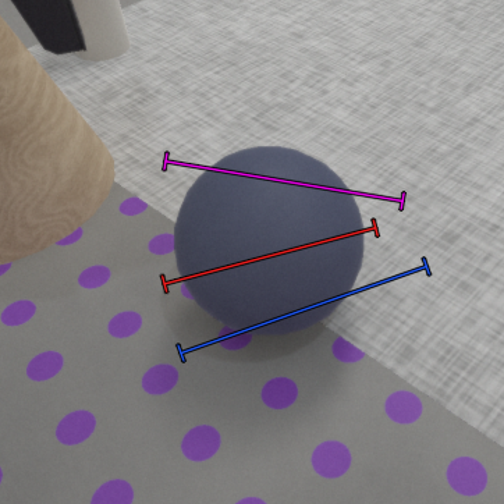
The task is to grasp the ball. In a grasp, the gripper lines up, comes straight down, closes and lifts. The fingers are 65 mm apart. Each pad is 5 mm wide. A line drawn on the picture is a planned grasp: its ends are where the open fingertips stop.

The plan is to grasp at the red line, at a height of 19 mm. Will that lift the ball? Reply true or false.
true
